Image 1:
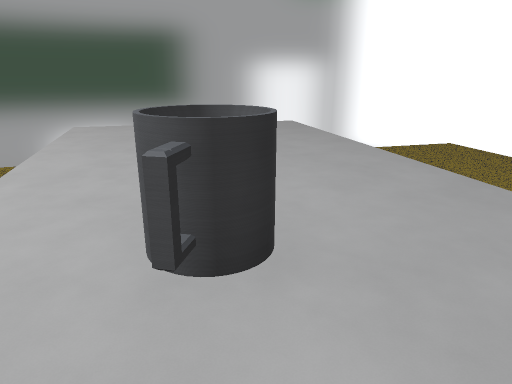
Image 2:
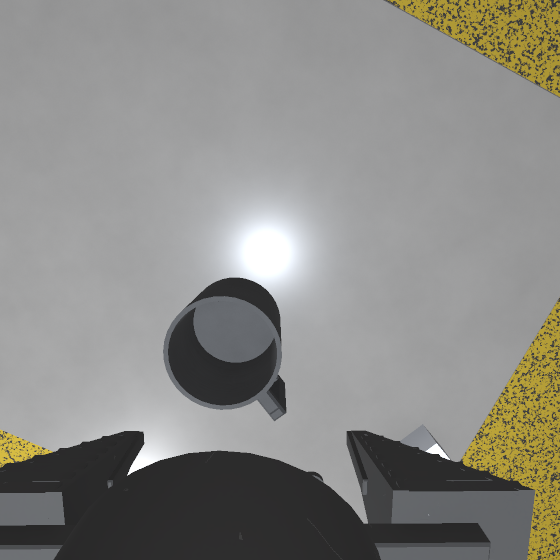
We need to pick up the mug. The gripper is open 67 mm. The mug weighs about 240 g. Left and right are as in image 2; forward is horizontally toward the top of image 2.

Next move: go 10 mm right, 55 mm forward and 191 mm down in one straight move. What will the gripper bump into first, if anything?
Nothing
